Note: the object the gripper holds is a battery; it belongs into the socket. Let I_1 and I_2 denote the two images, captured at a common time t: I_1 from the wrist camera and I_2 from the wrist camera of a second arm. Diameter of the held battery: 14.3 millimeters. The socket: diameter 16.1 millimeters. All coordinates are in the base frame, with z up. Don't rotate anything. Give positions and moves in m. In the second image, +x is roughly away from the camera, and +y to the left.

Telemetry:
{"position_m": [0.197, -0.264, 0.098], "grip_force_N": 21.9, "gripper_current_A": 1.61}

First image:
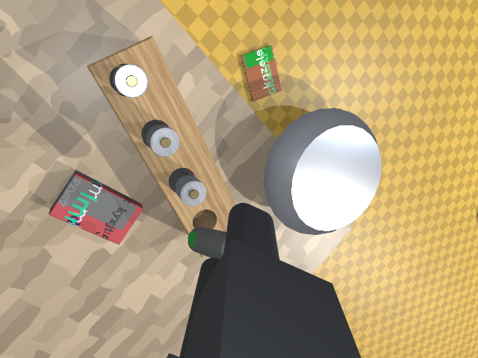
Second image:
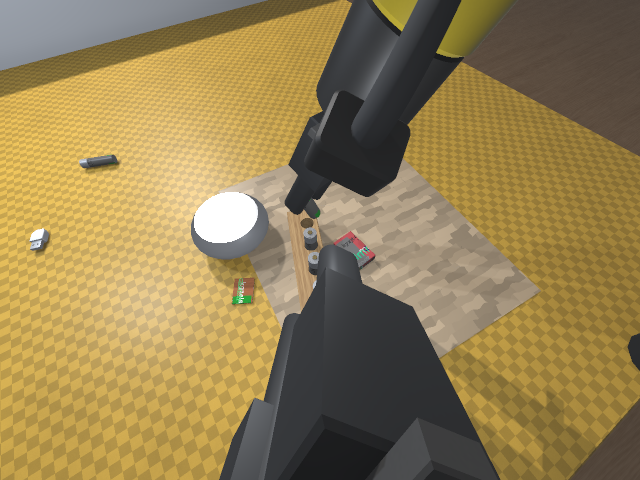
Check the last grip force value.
21.9 N

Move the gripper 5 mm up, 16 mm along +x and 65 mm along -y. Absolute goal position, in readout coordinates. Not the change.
[0.213, -0.329, 0.103]
